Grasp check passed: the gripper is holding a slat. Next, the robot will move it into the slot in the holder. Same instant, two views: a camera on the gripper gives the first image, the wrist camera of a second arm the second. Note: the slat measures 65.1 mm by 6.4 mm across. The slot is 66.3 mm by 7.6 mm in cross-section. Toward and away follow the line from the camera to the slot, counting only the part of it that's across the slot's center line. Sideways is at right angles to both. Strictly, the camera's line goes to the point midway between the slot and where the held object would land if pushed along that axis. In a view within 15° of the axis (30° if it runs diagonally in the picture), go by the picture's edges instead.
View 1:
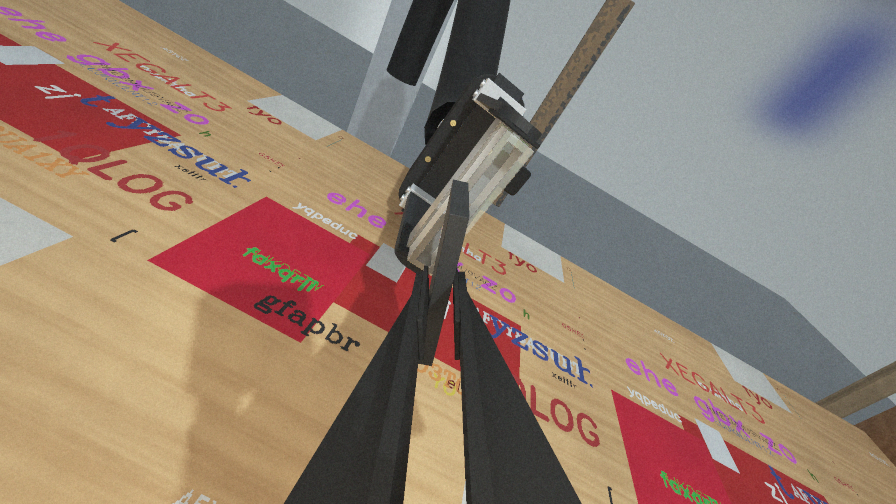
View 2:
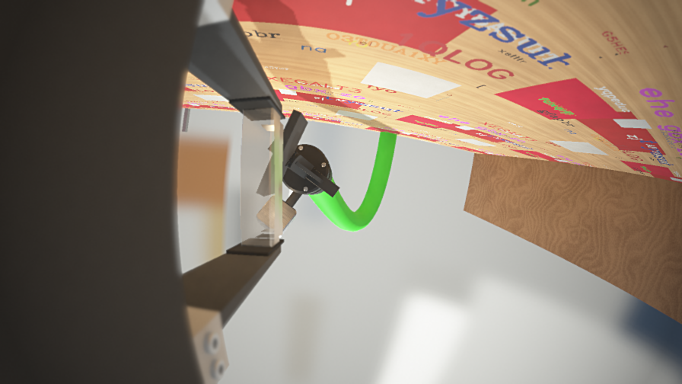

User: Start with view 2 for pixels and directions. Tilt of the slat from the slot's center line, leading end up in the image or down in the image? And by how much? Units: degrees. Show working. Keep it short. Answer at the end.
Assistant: Leading end at (277, 152)
30 mm back along its center line: (286, 155)
If it were straight, that would be at (286, 157)
The difference has a component of 2.3 px up in the image
At about 1.23 px/mm, that's 2.3 / 1.23 = 1.9 mm
Its tail end leans asin(1.9 / 30) = 4° that way, so its leading end points down in the image
Final answer: Down, 4°

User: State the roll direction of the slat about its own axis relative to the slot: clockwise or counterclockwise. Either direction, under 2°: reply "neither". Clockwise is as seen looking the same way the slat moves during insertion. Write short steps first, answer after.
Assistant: Across its leading end, its midline runs from (259, 194) to (297, 110)
Matched to the slot, that would run from (278, 199) to (278, 107)
So it's rolled about 25° counterclockwise
Final answer: Counterclockwise

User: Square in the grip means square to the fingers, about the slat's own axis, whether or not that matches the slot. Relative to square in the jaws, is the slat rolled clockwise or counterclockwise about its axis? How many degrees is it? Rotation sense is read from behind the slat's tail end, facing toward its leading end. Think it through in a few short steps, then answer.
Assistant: Across its leading end, its midline runs from (259, 194) to (297, 110)
Square in the fingers, that would run from (252, 190) to (305, 115)
So it's rolled about 12° clockwise
Final answer: Clockwise, 12°

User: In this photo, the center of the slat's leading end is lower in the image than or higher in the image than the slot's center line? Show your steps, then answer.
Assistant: Leading end at (277, 152), slot at (271, 179)
Gap along the axis ≈ 6.5 mm
Pushed straight in, it lands at (275, 151)
Its miss has a component of 27.7 px up in the image
Scale that way ≈ 1.49 px/mm
Offset = 27.7 / 1.49 = 18.6 mm
Final answer: Higher

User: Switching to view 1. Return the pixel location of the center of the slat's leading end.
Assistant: (444, 250)

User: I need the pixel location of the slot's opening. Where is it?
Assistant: (466, 209)

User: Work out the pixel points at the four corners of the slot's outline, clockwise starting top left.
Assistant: (508, 142), (522, 153), (430, 267), (417, 259)

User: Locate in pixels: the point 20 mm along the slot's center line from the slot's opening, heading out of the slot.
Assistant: (468, 225)

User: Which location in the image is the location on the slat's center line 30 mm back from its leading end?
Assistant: (440, 287)

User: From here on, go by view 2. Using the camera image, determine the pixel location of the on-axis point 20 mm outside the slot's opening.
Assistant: (278, 180)

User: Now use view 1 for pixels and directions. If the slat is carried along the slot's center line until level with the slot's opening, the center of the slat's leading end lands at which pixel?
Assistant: (445, 244)

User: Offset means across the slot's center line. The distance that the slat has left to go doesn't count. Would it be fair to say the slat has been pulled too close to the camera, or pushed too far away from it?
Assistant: pushed
